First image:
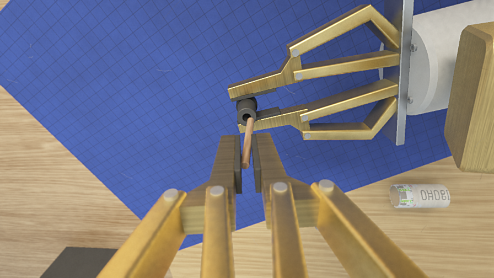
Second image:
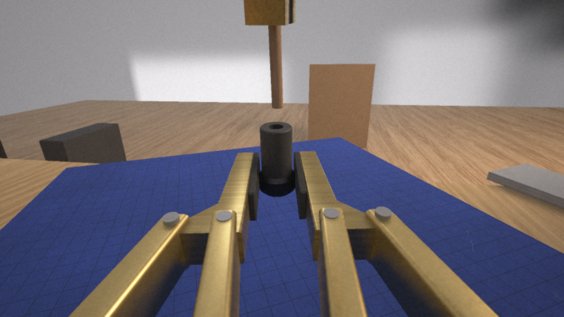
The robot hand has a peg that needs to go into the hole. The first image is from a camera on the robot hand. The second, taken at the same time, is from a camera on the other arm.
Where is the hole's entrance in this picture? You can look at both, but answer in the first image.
(246, 117)
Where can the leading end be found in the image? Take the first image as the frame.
(250, 120)
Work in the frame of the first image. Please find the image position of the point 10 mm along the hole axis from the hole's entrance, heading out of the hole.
(246, 123)
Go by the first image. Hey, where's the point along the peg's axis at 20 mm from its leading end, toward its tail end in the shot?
(248, 135)
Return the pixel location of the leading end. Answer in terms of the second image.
(277, 107)
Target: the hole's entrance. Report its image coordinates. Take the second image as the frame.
(275, 126)
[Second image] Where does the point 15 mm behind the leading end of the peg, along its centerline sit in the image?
(276, 65)
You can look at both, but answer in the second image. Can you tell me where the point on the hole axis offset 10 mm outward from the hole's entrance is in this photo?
(275, 101)
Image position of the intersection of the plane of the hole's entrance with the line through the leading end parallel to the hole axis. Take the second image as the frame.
(278, 129)
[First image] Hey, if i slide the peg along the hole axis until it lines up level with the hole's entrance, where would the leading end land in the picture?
(250, 115)
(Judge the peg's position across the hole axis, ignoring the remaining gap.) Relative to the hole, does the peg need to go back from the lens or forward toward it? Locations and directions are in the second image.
Back from the lens, 2.8 mm.
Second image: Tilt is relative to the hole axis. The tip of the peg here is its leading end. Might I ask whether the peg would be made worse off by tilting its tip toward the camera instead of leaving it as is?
Yes
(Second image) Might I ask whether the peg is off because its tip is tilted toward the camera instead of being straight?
Yes
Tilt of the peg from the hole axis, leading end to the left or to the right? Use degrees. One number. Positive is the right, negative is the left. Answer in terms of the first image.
4
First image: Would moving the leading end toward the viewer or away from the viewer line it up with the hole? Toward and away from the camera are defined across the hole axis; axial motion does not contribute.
away
